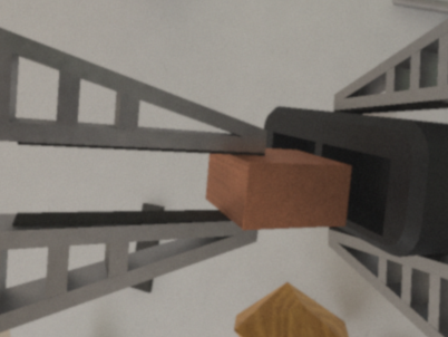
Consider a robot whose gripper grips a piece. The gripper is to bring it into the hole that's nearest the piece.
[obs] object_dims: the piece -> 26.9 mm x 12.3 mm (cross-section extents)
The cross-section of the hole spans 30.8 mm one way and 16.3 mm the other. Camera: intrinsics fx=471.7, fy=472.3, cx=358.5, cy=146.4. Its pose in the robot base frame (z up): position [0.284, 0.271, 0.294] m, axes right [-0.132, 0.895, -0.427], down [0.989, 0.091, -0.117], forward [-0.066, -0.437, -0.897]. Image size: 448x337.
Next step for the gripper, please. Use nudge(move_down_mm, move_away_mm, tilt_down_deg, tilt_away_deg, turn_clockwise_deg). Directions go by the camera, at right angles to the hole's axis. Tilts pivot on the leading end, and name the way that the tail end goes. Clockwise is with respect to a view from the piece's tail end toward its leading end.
nudge(0.0, 0.0, 0, 0, 0)
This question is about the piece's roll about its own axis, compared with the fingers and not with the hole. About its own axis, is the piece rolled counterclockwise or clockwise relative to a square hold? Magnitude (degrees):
0 degrees
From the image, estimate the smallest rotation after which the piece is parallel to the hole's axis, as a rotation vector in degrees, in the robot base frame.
[0, 0, 0]
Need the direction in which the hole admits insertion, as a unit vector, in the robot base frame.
[-0.09, 0.53, -0.84]
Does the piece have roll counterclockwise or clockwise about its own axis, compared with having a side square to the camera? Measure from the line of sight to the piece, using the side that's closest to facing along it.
clockwise
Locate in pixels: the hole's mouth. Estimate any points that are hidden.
x=349, y=184
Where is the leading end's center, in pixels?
x=319, y=184
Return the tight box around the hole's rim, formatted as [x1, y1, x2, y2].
[316, 143, 391, 236]
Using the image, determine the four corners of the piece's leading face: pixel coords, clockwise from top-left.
x=297, y=150, x=352, y=165, x=346, y=226, x=292, y=198
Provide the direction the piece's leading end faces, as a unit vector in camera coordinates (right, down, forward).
[0.85, 0.05, 0.53]
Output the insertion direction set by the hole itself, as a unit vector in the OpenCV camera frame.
[0.85, 0.05, 0.53]
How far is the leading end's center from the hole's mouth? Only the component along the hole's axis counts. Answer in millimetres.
7.9 mm
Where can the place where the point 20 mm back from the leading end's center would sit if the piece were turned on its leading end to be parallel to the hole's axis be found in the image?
x=231, y=182
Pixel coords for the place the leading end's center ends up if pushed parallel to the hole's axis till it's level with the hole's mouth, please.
x=349, y=184
